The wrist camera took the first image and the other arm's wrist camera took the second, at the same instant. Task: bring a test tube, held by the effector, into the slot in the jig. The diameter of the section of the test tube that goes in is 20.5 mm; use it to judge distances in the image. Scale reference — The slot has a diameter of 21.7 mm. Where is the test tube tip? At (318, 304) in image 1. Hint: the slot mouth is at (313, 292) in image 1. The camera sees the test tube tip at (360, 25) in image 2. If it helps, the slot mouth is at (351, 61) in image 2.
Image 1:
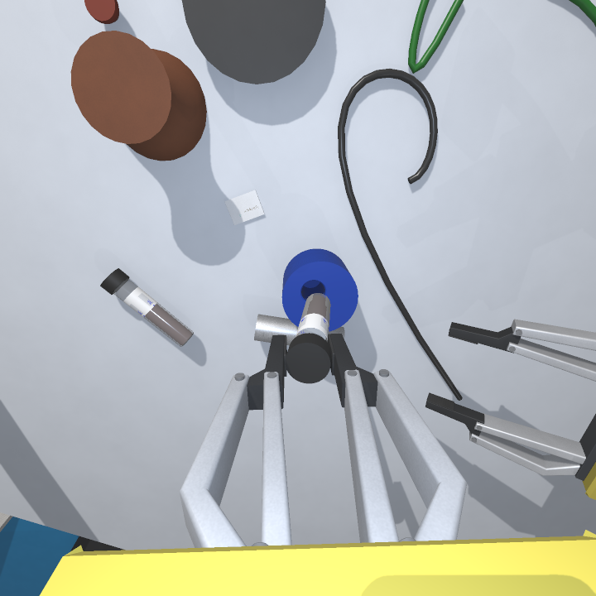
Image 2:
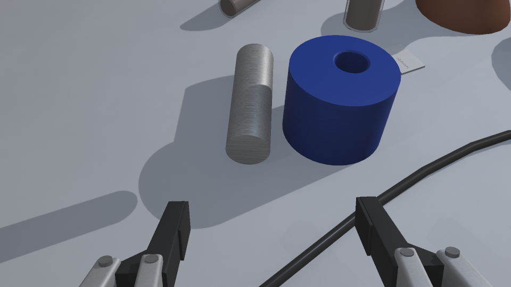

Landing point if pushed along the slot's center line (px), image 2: (351, 63)

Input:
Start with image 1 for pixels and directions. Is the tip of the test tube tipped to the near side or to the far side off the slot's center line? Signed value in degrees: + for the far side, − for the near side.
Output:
+4.5

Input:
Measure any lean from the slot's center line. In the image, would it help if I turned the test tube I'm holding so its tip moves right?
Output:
No

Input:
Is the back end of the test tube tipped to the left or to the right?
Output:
left
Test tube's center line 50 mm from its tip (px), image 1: (313, 328)
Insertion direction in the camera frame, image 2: [-0.04, 0.67, 0.74]

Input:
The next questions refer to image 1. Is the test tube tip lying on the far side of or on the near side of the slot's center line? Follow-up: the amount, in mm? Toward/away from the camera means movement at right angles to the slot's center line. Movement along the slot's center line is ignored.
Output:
Far side, 1.2 mm

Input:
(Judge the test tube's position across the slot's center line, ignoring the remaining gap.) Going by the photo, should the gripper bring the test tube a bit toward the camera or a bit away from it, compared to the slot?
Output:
A bit toward the camera, 1.2 mm.
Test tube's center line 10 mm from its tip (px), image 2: (363, 9)
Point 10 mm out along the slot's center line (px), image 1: (314, 296)
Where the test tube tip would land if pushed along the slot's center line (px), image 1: (315, 293)
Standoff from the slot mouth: 27.5 mm
